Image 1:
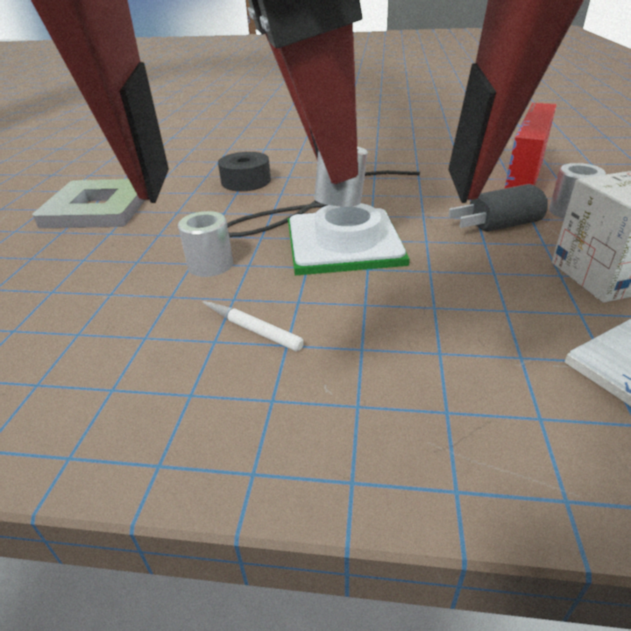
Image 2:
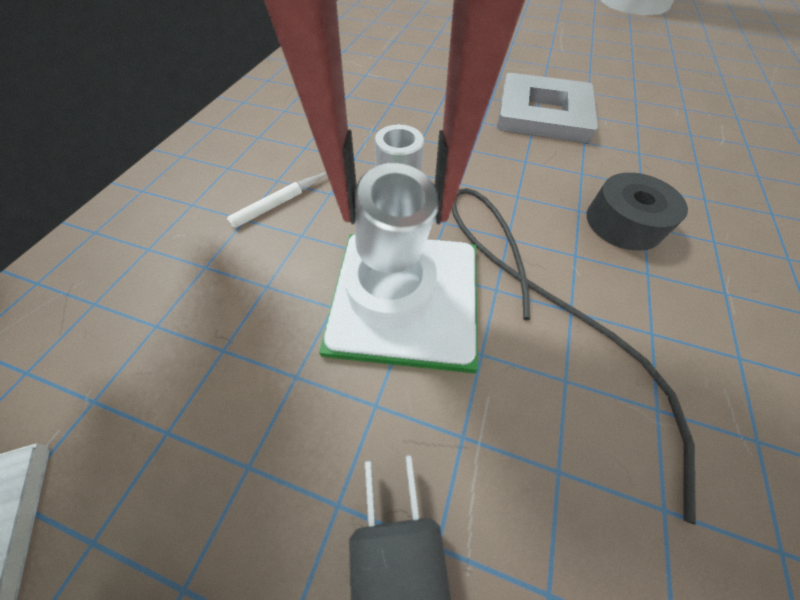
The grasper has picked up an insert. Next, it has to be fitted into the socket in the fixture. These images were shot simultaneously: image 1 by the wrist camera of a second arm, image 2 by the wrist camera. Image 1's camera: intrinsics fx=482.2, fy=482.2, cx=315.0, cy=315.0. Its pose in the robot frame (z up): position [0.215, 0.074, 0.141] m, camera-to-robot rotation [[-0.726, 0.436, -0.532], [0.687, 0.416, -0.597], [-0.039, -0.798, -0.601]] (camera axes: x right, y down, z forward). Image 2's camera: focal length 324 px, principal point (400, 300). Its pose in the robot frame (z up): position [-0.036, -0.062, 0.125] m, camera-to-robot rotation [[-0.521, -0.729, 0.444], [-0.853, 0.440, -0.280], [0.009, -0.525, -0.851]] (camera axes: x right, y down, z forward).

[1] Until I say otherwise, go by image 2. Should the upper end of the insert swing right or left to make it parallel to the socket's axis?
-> left
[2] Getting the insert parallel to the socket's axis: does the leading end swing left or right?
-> right
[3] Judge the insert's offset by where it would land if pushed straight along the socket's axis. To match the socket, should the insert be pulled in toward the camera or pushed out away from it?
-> Pulled in
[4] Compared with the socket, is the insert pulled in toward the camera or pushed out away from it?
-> Pushed out
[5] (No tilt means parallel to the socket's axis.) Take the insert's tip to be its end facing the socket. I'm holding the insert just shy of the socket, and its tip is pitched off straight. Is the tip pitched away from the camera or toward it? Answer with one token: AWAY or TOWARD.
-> AWAY
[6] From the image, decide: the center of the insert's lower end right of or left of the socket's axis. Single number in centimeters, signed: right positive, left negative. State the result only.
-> -0.01
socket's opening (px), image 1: (347, 216)
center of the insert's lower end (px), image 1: (337, 200)
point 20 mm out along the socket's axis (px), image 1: (347, 182)
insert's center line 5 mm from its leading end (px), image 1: (338, 190)
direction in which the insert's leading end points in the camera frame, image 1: [-0.09, 0.88, 0.47]
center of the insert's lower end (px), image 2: (389, 242)
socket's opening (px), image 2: (390, 271)
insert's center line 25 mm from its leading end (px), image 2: (397, 199)
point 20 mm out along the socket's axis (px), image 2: (389, 237)
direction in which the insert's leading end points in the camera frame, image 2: [-0.13, 0.38, 0.92]
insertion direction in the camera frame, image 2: [-0.01, 0.53, 0.85]
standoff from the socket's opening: 1.06 cm
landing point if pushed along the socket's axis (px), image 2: (389, 260)
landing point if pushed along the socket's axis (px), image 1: (337, 217)
